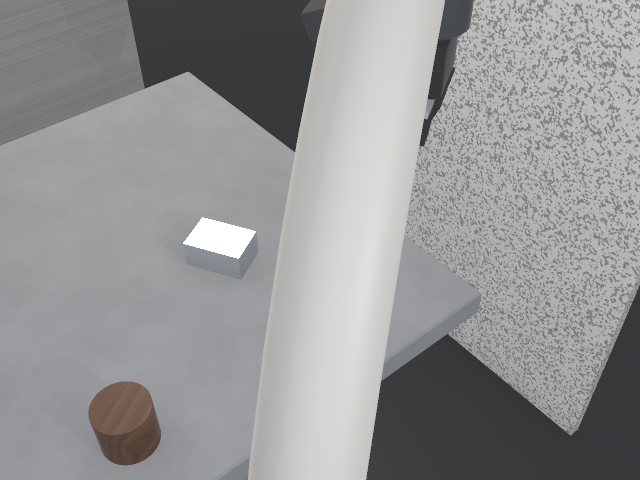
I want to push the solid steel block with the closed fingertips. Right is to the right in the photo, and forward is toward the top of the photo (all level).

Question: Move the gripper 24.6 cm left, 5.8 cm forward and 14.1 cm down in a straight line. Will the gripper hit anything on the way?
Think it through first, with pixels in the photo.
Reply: Path of the gripper's tip: (422, 142) to (160, 223)
Height above the table: 16.6 cm to 2.5 cm
Nothing is in the way.
Answer: No
